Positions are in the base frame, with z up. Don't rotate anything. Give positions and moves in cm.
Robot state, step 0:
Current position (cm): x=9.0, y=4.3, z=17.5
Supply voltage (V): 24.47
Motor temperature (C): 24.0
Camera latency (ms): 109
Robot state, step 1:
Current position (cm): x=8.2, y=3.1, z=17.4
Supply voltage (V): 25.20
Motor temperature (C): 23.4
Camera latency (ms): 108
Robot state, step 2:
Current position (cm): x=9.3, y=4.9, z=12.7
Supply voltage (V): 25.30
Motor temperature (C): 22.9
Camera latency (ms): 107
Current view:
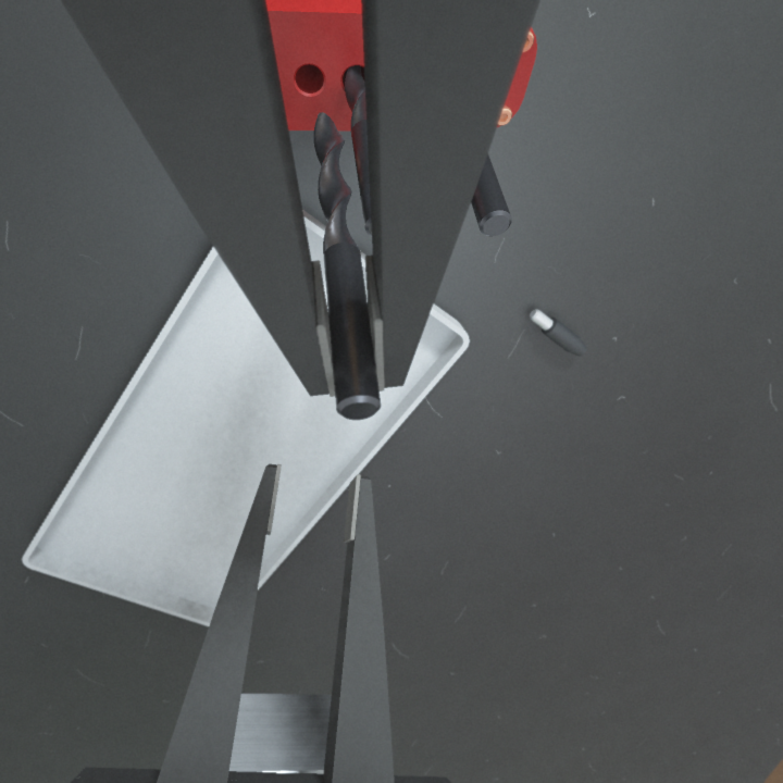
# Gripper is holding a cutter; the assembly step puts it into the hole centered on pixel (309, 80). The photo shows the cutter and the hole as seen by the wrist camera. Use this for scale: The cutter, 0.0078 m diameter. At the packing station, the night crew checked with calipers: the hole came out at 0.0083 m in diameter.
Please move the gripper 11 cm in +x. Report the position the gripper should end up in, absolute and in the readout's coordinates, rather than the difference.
x=20.3, y=4.9, z=12.7
